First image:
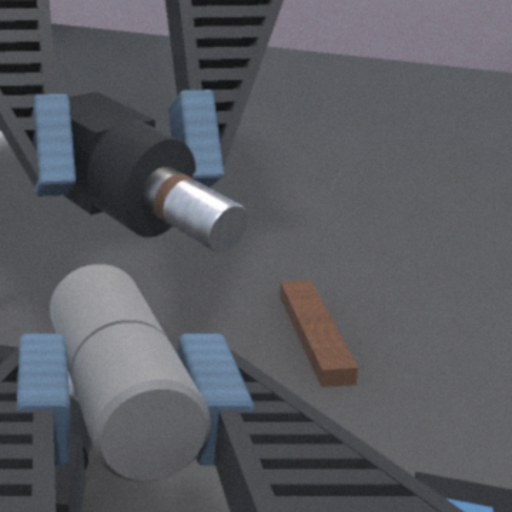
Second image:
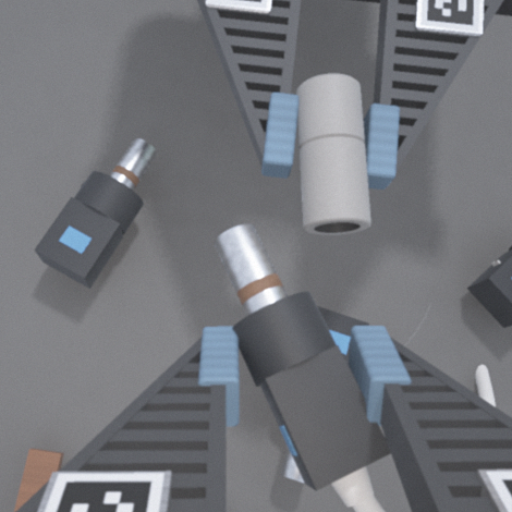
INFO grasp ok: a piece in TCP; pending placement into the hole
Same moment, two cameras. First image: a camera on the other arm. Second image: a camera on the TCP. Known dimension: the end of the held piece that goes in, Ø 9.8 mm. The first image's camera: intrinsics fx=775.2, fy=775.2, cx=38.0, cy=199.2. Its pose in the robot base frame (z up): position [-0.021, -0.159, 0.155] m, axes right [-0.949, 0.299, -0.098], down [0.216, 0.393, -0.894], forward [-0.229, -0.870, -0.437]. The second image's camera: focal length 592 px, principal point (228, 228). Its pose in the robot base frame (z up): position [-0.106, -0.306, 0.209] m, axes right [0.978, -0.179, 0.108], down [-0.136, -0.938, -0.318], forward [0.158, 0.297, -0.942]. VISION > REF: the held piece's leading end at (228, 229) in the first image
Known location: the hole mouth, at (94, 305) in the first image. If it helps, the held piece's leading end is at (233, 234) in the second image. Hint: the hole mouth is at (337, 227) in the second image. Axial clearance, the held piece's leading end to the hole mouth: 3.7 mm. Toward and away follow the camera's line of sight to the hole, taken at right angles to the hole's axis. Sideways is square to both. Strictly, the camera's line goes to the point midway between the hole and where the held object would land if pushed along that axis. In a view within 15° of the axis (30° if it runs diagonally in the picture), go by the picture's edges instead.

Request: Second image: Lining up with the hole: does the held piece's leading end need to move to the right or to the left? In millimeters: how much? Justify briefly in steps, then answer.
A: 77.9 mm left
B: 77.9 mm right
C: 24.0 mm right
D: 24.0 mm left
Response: Tip at (233, 234), hole at (337, 227)
Gap along the axis ≈ 3.7 mm
Pushed straight in, it lands at (233, 218)
Its miss has a component of 103.3 px to the left
Scale that way ≈ 4.3 px/mm
Offset = 103.3 / 4.3 = 24.0 mm
=> C
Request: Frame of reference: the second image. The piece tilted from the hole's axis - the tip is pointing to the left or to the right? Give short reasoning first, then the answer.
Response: Tip at (233, 234)
50 mm back along its center line: (338, 453)
If it were straight, that would be at (238, 474)
The difference has a component of 100.2 px to the right
At about 5.02 px/mm, that's 100.2 / 5.02 = 20.0 mm
Its back end leans asin(20.0 / 50) = 24° that way, so its tip points to the left
=> Left
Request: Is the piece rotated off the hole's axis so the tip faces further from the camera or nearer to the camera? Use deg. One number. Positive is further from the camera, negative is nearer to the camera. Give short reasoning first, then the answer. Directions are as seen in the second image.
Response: If it were straight, the piece would be seen about 77° from end-on
It's seen about 73° from end-on
Its back end leans 77 - 73 = 4° nearer to the camera, so its tip points further from the camera
=> 4
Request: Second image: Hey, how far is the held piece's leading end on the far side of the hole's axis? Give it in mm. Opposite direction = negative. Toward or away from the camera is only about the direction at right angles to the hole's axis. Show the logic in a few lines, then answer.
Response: The second image: tip at (233, 234), hole at (337, 227)
The first image: tip at (228, 229), hole at (94, 305)
Let g be the gap along the axis, d the offset away from the second image's camera, and s the offset to the right in the second image
s ≈ -24.0 mm
In the second image it looks 0.0 mm out along the axis: 0.97 g + 0.23 d + 0.02 s = 0.0
In the first image it looks 2.4 mm out along the axis: 0.51 g - 0.75 d + 0.42 s = 2.4
Solving: g = 3.8 mm, d = -14.0 mm
=> -14.0
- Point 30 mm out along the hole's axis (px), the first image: (64, 239)
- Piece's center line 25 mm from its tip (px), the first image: (143, 179)
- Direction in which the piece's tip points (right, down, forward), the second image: [-0.41, -0.86, 0.31]
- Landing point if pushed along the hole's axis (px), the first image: (236, 237)
